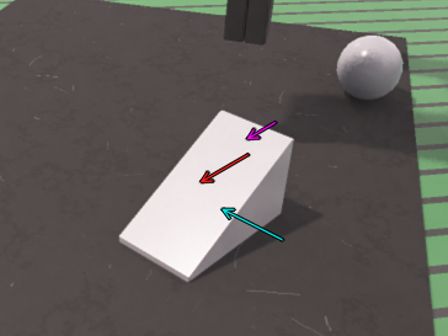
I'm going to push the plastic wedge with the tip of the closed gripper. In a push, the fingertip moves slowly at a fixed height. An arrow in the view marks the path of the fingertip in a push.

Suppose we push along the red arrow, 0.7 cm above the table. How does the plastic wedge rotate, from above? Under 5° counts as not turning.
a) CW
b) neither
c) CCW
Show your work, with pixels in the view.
The push goes from [248, 154] to [201, 181].
In the view, it goes mostly left.
The center of mass is at [218, 193]. Projected to the push's height, it's at [217, 205].
The push's line passes above the center of mass.
Pushing left, above the center of mass, turns it counterclockwise.
Answer: c
